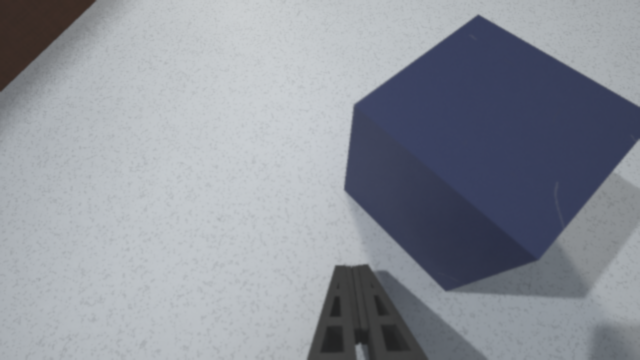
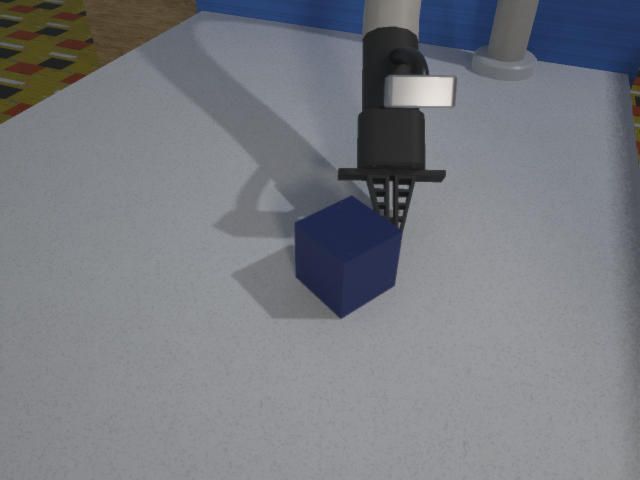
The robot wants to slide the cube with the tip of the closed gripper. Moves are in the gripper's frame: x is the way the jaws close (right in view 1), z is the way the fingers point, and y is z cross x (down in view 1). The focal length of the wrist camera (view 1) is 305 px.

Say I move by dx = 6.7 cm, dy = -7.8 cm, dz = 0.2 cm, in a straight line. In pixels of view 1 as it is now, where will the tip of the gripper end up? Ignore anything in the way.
(598, 42)

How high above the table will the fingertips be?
6.8 cm

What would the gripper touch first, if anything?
The cube

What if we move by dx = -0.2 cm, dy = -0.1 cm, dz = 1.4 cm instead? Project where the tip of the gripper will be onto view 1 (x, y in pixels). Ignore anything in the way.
(342, 246)

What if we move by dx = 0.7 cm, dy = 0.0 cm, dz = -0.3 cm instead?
(372, 278)
